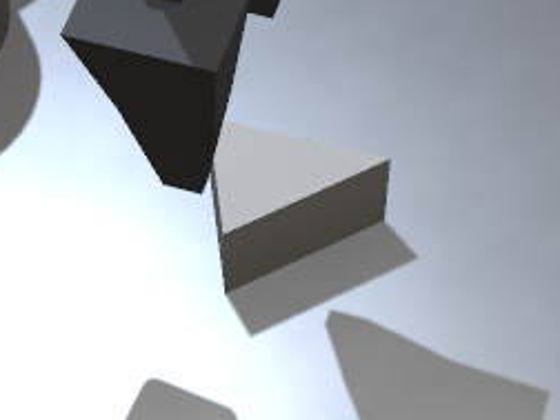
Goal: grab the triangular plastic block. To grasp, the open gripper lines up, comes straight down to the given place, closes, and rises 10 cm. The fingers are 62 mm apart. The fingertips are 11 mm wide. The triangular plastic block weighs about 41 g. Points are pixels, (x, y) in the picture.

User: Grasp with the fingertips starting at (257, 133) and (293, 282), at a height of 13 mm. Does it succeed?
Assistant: Yes
